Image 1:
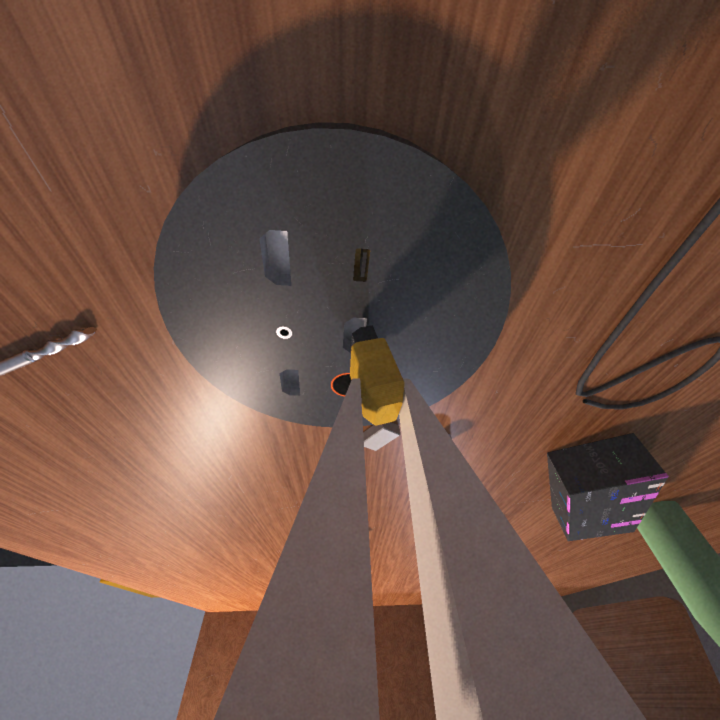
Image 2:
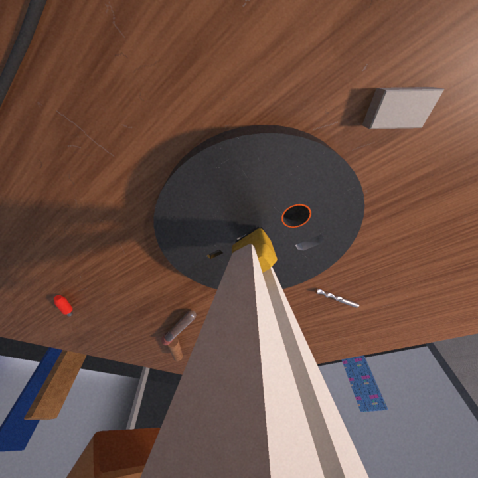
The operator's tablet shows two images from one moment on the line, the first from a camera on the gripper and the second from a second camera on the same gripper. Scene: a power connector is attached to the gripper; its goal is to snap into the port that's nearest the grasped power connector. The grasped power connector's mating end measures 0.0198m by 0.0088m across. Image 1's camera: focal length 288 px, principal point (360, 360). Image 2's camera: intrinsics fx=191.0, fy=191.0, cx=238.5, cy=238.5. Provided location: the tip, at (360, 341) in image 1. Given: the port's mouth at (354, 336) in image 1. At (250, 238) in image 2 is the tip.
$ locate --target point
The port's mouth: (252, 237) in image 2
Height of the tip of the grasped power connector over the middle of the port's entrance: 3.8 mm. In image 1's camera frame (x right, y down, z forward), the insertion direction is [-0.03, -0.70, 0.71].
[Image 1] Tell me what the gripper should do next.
Swing the power connector's rear end 14.0 degrees left and 10.0 degrees towards the camera, pivoting on its tip. Twist it 3.1 degrees clockwise, as seen from its rear end. Shift the power connector 2.9 mm left. Then guide it straight in.
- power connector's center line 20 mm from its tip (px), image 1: (374, 378)
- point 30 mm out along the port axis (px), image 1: (355, 387)
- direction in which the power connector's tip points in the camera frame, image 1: [-0.28, -0.78, 0.56]
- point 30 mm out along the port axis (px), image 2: (256, 270)
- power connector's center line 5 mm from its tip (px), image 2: (250, 241)
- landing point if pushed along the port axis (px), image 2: (250, 234)
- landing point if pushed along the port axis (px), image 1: (360, 336)
